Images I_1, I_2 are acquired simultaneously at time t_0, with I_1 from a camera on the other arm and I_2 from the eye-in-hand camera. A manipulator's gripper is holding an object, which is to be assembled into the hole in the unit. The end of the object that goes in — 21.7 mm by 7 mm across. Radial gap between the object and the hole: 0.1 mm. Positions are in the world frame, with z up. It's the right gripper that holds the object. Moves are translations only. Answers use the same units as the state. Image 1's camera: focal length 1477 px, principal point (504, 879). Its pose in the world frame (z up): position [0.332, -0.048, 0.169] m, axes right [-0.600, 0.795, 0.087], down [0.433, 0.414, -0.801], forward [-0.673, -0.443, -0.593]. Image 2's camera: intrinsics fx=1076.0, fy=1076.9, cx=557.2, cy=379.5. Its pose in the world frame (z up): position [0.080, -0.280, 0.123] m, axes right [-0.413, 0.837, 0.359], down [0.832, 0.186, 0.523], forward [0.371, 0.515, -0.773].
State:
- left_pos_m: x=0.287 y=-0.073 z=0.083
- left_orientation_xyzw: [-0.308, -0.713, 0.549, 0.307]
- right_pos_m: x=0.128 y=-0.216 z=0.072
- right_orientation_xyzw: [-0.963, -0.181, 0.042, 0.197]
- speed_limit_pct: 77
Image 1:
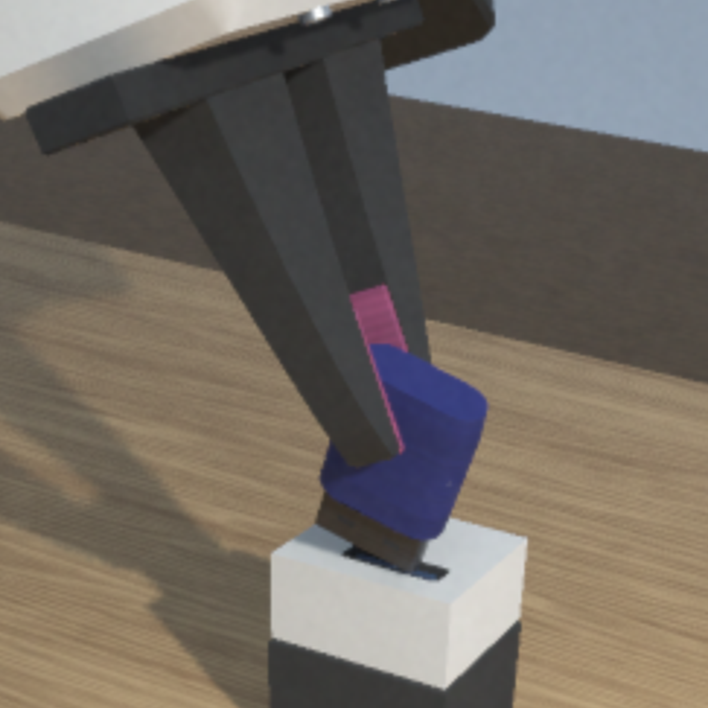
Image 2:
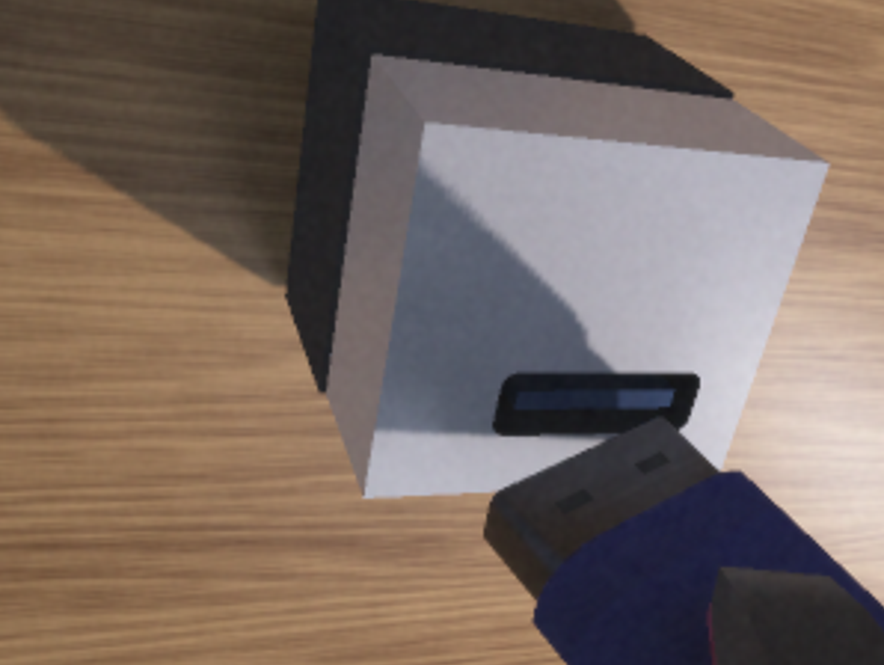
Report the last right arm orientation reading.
[-0.963, -0.181, 0.042, 0.197]
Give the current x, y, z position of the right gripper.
x=0.128 y=-0.216 z=0.072
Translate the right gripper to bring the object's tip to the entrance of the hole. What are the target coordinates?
x=0.123 y=-0.213 z=0.067
